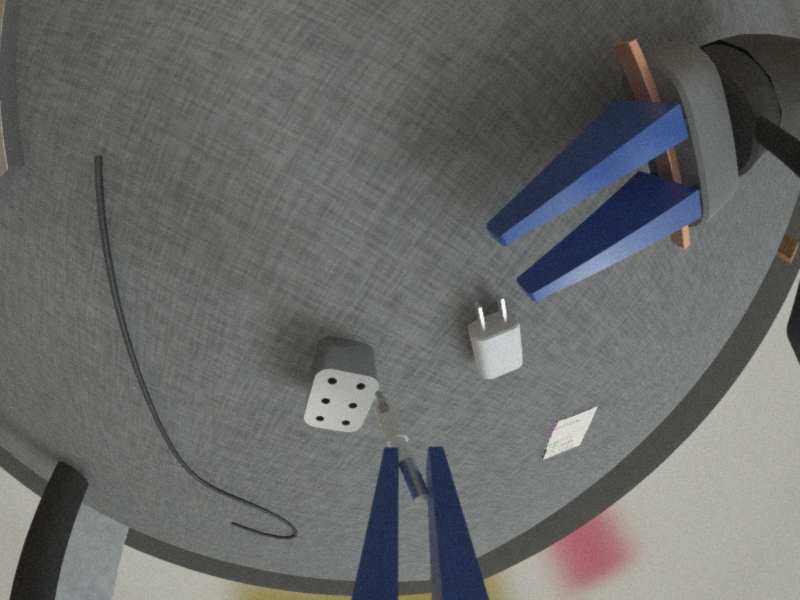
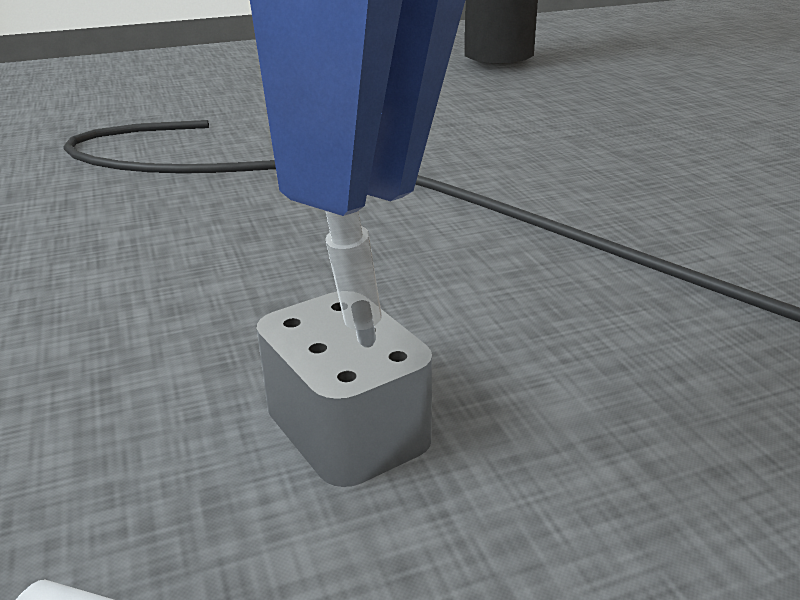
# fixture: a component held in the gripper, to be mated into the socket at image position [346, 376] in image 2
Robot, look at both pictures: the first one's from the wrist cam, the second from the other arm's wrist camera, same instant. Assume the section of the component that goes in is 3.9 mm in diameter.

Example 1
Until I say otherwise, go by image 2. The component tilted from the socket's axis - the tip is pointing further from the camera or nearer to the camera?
Further

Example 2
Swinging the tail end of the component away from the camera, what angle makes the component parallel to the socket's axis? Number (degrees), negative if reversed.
7

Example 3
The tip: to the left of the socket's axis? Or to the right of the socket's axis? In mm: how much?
5.0 mm right

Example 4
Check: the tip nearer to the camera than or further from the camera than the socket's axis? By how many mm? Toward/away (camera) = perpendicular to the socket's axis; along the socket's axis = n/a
13.3 mm nearer

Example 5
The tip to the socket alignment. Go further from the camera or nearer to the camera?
Further

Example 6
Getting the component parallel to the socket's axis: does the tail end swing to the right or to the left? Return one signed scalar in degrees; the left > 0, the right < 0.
-6

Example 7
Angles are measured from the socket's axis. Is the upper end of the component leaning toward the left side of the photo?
Yes
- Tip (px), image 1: (377, 392)
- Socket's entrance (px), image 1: (360, 386)
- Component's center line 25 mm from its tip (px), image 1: (396, 438)
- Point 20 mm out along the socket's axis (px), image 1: (363, 417)
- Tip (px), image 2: (367, 343)
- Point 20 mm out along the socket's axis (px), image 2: (342, 302)
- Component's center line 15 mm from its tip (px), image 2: (356, 285)
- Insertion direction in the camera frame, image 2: [0.02, 0.86, 0.51]
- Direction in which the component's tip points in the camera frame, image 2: [0.12, 0.78, 0.61]
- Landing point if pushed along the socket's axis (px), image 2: (371, 410)
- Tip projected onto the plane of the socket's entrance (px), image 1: (373, 365)
